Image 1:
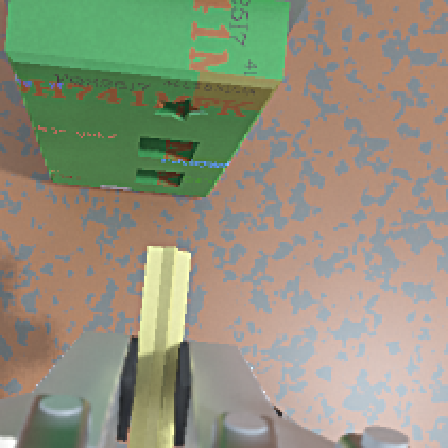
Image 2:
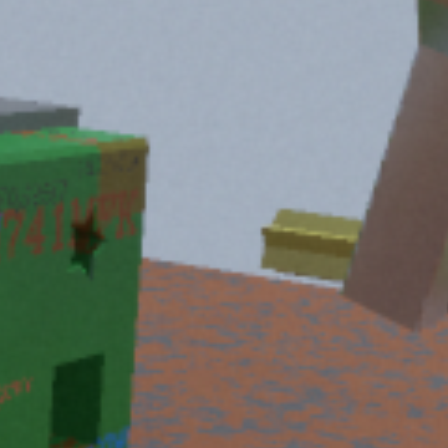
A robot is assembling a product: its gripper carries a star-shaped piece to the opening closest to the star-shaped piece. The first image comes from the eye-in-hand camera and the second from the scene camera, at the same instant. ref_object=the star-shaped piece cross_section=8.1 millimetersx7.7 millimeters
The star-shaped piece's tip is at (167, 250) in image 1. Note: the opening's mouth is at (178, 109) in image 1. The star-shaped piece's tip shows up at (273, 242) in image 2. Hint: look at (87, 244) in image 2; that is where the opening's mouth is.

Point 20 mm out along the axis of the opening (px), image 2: (223, 266)
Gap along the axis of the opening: 26.7 mm

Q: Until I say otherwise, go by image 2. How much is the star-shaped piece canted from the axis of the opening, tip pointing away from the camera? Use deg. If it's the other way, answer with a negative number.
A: 1
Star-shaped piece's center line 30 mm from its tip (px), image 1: (151, 417)

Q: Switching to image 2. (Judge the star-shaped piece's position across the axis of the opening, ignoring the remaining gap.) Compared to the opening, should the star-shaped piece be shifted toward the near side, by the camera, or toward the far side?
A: Toward the far side, 0.8 mm.

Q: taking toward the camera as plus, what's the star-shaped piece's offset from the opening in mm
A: +0.8 mm

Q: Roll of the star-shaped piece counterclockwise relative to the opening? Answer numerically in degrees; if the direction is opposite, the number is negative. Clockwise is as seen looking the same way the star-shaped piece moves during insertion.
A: 5
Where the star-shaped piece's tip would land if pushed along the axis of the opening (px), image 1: (180, 100)
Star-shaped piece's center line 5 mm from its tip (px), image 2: (309, 247)
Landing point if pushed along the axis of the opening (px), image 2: (89, 213)
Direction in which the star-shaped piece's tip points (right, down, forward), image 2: [-0.85, -0.07, 0.52]

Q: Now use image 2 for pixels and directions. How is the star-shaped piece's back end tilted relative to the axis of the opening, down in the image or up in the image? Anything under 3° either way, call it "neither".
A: neither
